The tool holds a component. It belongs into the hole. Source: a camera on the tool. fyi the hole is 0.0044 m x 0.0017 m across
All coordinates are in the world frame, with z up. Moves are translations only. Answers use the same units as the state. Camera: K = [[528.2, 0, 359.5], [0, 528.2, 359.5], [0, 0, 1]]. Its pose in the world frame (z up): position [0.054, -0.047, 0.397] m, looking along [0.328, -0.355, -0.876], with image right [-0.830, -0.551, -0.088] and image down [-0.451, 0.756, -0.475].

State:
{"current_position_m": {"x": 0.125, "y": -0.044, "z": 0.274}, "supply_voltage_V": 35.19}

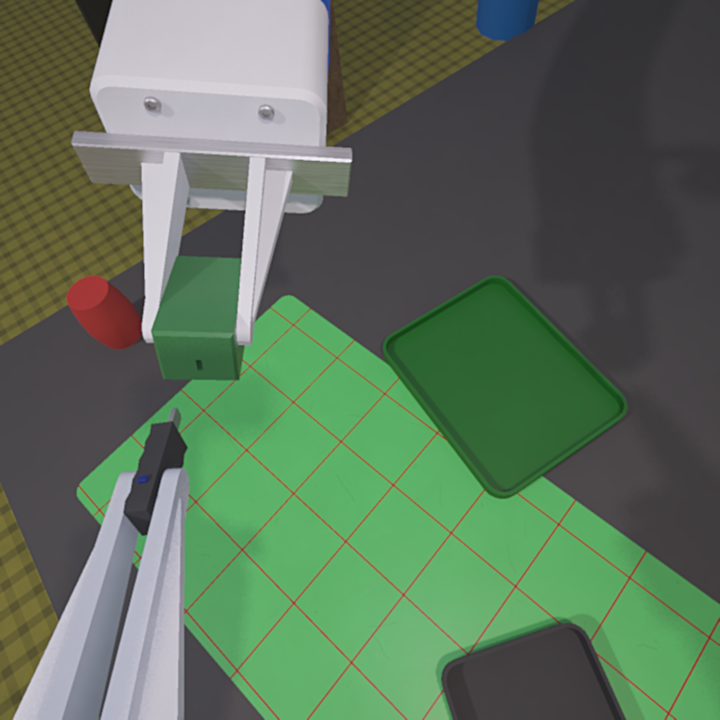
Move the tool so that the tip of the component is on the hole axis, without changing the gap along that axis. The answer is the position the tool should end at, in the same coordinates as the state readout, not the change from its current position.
{"x": 0.122, "y": -0.048, "z": 0.277}

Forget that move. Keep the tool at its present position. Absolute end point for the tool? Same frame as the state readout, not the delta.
{"x": 0.125, "y": -0.044, "z": 0.274}
